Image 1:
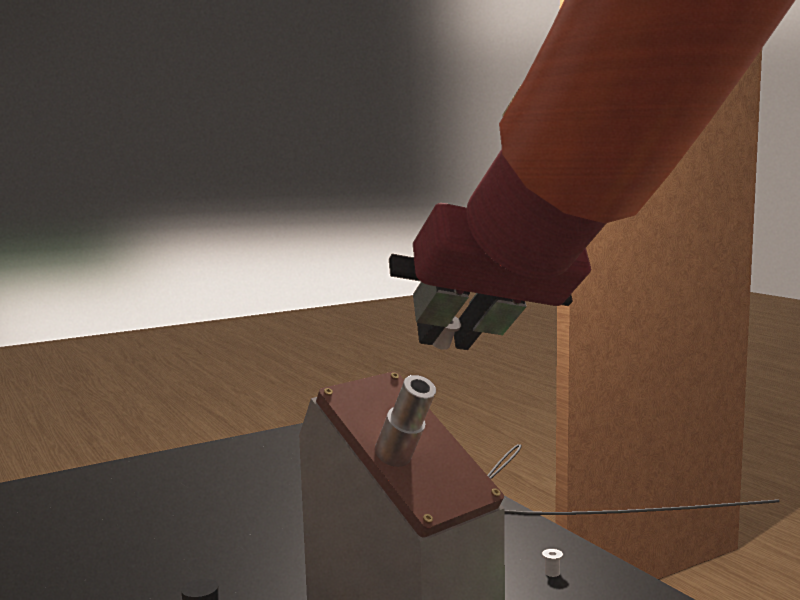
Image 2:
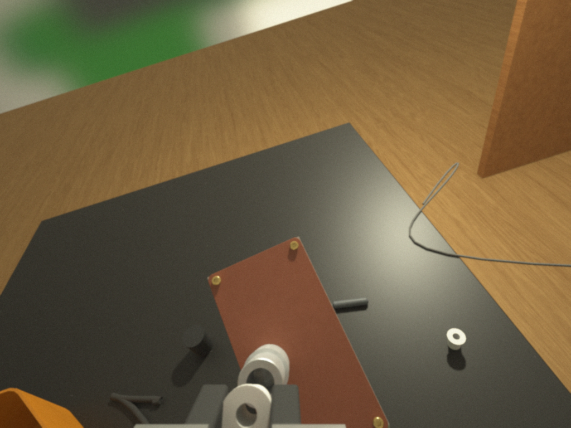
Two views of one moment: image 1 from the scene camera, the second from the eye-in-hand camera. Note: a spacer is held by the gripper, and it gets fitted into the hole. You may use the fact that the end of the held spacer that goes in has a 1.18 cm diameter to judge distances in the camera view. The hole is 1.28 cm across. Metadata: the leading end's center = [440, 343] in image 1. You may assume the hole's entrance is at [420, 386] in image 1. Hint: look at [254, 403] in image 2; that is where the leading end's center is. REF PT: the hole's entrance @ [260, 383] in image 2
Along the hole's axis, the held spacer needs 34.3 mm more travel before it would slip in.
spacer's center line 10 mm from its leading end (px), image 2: [250, 410]
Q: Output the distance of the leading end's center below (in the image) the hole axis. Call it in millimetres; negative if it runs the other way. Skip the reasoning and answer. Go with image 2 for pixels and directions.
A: 0
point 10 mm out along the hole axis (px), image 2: [257, 388]
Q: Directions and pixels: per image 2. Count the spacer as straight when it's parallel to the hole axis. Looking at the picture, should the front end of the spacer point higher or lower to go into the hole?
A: higher
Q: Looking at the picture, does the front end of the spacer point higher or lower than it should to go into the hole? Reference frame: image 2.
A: lower
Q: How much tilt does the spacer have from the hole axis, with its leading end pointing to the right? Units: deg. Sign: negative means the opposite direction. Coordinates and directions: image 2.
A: 1.8
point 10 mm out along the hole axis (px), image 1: [425, 373]
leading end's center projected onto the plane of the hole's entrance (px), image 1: [422, 386]
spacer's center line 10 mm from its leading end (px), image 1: [445, 330]
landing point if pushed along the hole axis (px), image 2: [263, 384]
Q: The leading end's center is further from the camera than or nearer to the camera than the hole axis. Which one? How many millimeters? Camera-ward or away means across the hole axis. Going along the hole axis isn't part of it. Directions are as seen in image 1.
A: 0 mm
